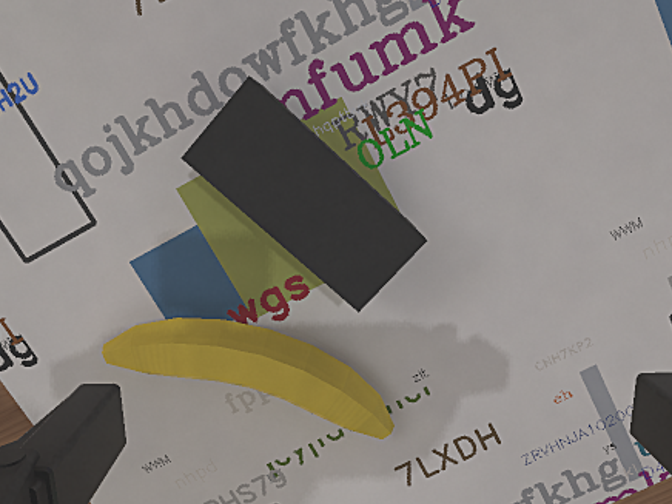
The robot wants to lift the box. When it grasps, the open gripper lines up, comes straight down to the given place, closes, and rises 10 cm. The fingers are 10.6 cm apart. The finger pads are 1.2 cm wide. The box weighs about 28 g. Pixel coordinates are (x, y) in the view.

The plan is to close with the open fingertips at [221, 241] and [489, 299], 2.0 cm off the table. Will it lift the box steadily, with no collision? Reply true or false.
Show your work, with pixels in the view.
Way in: clear.
The fingers overlap it by 1.9 cm from their tips.
They meet a corner or a slope.
That's too steep for friction to hold.
Answer: false
